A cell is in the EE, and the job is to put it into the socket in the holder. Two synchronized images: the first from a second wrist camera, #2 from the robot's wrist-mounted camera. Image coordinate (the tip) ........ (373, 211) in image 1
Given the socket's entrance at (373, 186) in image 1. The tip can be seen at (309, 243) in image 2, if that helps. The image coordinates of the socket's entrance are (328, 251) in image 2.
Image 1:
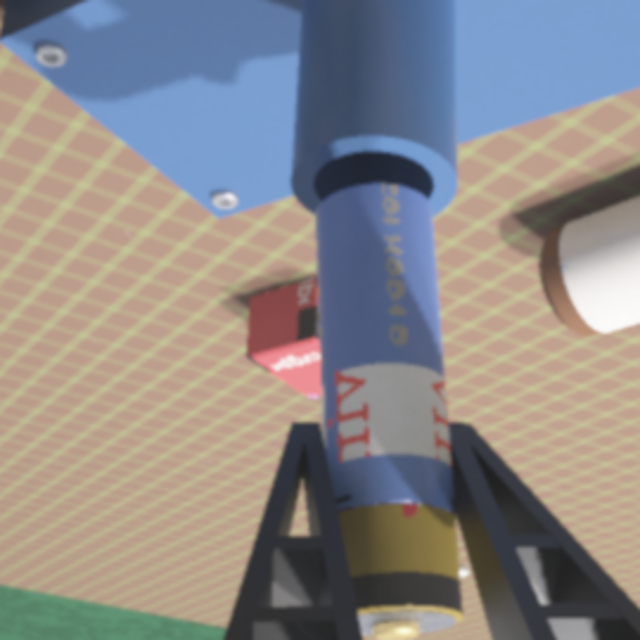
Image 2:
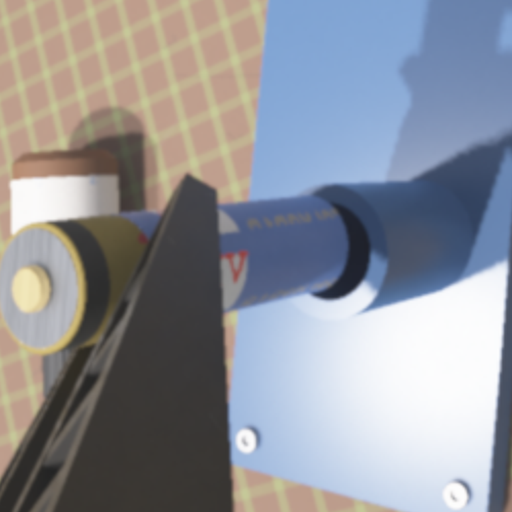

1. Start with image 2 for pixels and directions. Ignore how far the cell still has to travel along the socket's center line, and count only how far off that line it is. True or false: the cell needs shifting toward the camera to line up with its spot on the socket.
True

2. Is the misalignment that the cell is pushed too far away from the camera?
Yes

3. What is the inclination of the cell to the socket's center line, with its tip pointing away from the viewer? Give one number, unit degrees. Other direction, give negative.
-5

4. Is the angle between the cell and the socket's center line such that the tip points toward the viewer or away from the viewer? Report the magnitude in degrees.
5 degrees toward

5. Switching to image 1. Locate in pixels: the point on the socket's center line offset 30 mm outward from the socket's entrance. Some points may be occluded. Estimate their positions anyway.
(367, 413)

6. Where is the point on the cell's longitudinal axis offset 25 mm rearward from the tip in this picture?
(383, 402)

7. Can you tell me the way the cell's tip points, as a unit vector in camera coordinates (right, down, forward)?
[-0.03, -0.91, 0.41]

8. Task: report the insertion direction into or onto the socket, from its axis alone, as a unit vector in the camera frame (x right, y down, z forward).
[0.05, -0.89, 0.45]

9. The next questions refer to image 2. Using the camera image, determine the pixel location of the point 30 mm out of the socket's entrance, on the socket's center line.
(205, 270)

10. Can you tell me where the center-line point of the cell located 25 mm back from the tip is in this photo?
(194, 262)

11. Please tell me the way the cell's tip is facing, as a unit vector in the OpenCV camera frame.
[0.50, 0.05, 0.86]

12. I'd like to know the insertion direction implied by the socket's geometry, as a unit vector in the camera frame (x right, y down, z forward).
[0.43, 0.08, 0.90]

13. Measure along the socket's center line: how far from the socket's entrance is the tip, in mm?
2 mm

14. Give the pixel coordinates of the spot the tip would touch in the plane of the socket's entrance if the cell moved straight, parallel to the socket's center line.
(317, 242)

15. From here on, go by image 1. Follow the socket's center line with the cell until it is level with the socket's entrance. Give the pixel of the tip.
(373, 196)
